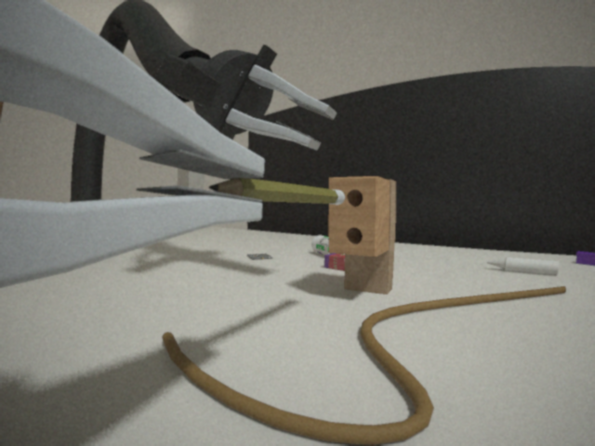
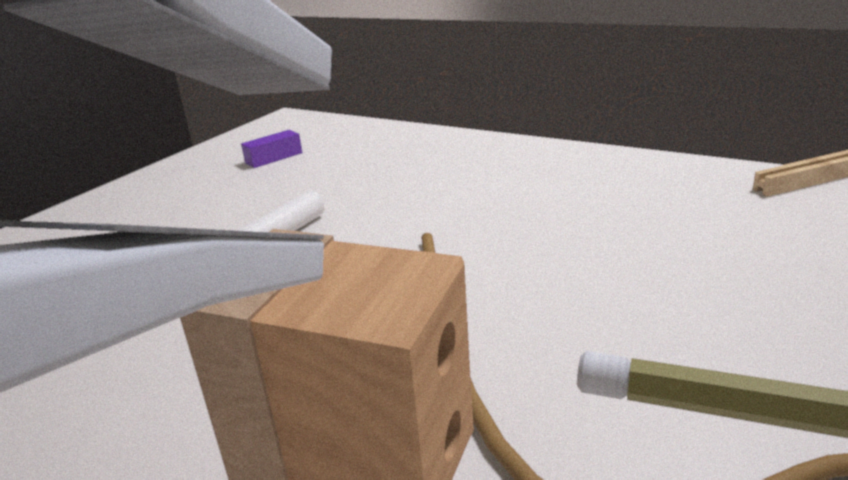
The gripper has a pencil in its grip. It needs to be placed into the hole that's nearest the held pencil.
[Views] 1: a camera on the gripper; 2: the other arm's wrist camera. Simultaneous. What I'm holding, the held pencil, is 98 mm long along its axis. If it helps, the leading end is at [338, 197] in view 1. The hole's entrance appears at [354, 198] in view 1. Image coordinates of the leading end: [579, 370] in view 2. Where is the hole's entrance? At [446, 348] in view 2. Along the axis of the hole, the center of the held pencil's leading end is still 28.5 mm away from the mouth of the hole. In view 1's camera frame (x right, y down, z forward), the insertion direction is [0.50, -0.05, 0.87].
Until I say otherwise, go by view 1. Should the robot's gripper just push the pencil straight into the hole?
Yes. It's lined up and straight, so guide it straight in.
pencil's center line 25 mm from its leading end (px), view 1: [319, 195]
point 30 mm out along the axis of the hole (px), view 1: [336, 196]
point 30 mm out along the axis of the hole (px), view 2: [586, 372]
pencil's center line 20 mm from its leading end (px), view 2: [683, 387]
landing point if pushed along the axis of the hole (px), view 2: [447, 348]
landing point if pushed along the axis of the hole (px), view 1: [355, 198]
